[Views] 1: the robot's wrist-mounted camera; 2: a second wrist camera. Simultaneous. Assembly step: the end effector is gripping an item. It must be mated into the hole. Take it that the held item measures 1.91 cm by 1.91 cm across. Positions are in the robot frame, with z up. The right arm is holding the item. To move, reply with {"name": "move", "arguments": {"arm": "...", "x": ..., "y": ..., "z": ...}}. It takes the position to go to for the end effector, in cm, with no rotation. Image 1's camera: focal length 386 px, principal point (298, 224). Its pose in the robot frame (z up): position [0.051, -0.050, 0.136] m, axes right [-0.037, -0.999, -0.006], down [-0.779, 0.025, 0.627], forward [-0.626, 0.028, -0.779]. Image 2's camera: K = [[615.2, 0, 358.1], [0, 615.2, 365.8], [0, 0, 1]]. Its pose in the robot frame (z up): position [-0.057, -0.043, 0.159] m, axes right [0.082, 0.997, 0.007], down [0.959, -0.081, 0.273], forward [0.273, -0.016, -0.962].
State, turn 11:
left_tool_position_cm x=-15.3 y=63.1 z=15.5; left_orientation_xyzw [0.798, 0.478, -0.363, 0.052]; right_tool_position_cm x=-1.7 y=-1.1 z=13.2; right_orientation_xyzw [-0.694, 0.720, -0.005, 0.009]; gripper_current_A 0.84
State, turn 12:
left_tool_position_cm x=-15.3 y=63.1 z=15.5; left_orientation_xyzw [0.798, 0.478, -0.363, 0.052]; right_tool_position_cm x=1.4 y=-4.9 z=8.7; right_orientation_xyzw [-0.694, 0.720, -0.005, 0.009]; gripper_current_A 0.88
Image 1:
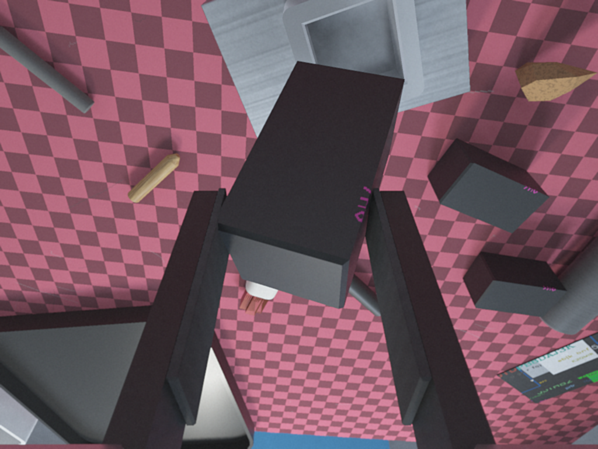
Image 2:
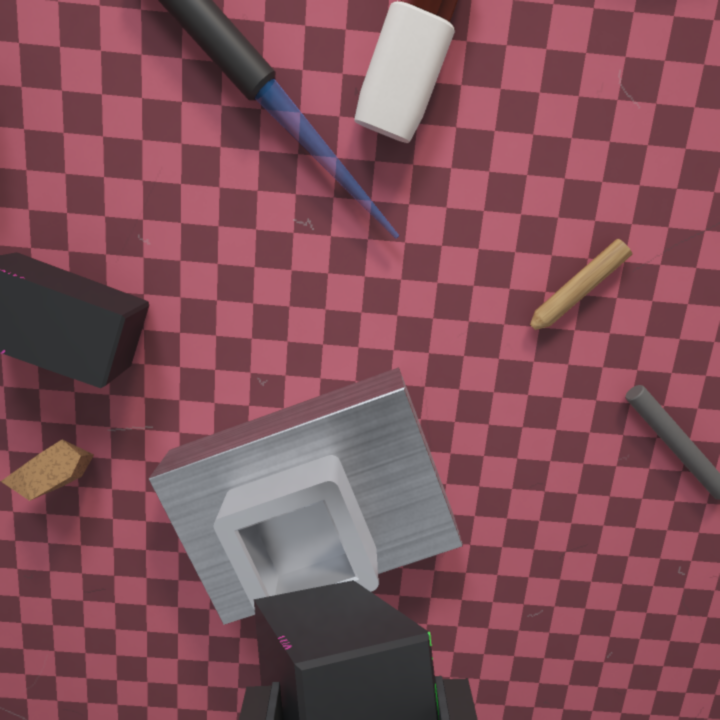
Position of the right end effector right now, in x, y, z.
x=1.4 y=-4.9 z=8.7
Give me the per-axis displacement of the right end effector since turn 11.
x=3.1 y=-3.8 z=-4.5
